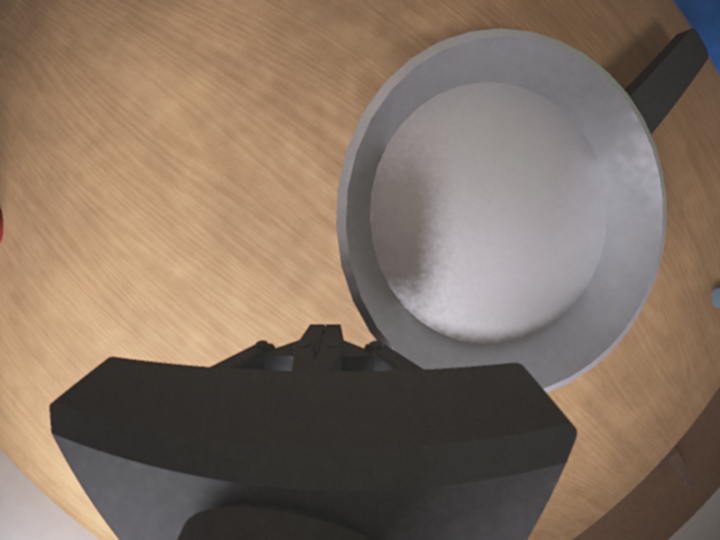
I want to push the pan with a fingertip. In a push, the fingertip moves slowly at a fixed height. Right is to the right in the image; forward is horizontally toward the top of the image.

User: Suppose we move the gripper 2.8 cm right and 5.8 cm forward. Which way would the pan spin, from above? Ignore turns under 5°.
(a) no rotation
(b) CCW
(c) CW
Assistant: c

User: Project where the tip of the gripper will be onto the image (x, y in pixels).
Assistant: (393, 207)

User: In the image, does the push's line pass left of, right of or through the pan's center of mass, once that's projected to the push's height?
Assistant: Left of it
